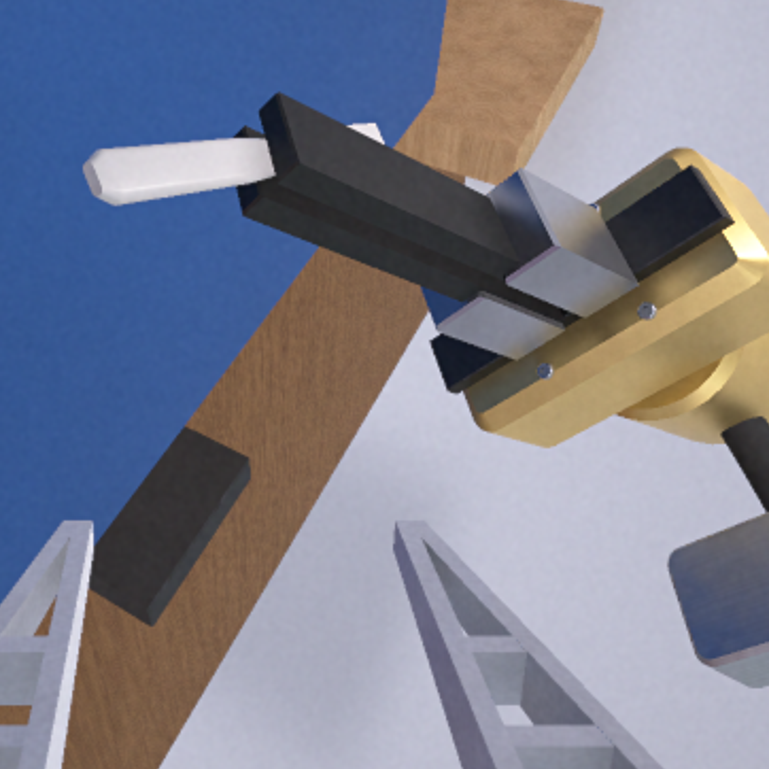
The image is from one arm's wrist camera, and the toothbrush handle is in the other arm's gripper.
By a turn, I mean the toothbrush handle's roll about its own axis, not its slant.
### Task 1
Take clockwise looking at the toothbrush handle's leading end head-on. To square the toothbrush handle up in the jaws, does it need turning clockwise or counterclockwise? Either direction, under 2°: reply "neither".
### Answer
counterclockwise
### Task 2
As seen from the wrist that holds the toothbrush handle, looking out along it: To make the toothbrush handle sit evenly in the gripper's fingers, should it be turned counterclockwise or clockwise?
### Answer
clockwise
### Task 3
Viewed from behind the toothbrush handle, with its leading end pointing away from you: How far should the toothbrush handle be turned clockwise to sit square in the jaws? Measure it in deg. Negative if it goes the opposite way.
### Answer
+13
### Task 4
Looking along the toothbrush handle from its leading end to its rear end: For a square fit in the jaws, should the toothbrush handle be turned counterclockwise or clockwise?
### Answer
counterclockwise
